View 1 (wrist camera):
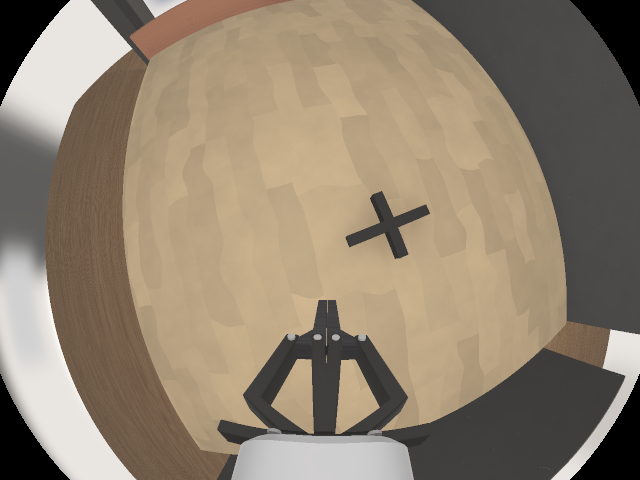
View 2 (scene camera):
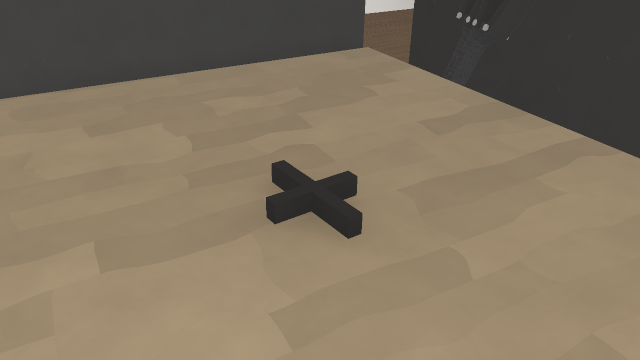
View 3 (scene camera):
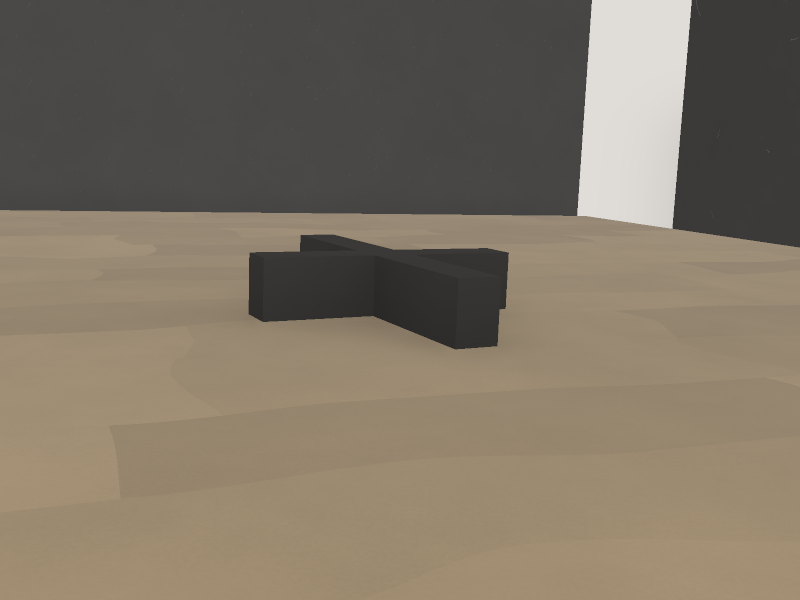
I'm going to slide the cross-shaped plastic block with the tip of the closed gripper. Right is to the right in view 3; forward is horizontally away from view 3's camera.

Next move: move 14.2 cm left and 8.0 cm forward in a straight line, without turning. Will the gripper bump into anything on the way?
No.
